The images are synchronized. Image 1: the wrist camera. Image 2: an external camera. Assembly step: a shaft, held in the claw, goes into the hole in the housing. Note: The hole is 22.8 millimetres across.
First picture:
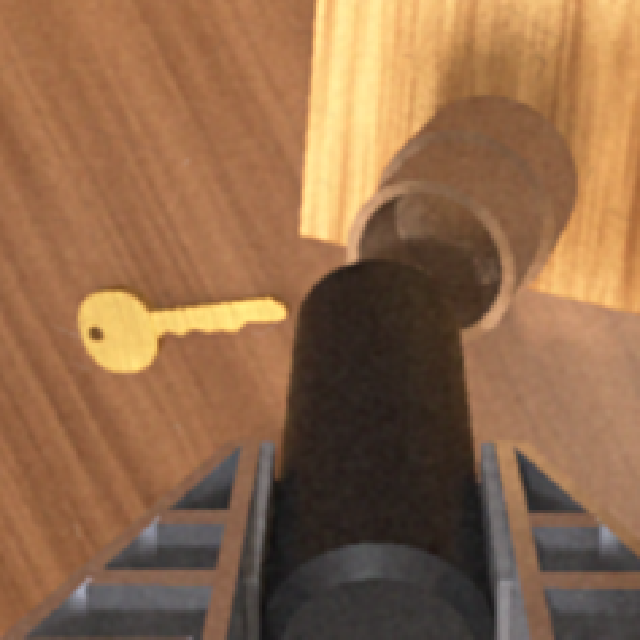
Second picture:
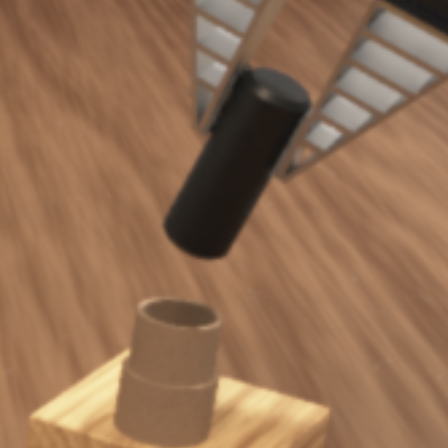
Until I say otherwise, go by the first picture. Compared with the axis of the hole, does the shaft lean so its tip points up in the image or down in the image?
up
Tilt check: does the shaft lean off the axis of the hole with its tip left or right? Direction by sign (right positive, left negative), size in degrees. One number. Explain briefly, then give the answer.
Tip at [377, 325]
50 mm back along its center line: [377, 604]
If it were straight, that would be at [207, 551]
The difference has a component of 163.0 px right
At about 9.79 px/mm, that's 163.0 / 9.79 = 16.6 mm
Its rear end leans asin(16.6 / 50) = 19° that way, so its tip points left
=> -19
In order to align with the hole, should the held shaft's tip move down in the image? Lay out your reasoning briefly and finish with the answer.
Tip at [377, 325], hole at [428, 263]
Gap along the axis ≈ 23.1 mm
Pushed straight in, it lands at [428, 257]
Its miss has a component of 6.4 px up in the image
Scale that way ≈ 6.18 px/mm
Offset = 6.4 / 6.18 = 1.0 mm
=> yes
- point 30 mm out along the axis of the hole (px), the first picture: [359, 356]
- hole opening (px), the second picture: [180, 313]
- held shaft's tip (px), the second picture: [192, 242]
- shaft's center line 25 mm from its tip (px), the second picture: [230, 174]
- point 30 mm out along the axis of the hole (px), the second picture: [195, 221]
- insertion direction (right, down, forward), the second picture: [-0.07, 0.91, 0.42]
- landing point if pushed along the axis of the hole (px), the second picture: [181, 312]
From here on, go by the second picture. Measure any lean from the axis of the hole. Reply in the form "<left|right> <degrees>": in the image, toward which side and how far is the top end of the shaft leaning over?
right 18
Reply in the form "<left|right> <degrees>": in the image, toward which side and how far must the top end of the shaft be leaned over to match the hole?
left 18
